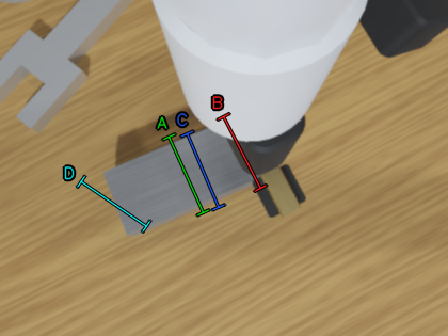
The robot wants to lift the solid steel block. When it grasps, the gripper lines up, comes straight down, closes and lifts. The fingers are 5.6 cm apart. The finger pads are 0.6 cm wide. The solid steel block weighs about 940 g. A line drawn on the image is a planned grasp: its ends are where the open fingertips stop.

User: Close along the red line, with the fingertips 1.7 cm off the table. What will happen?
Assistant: It swings in the fingers, since they grip too far from its center of mass.
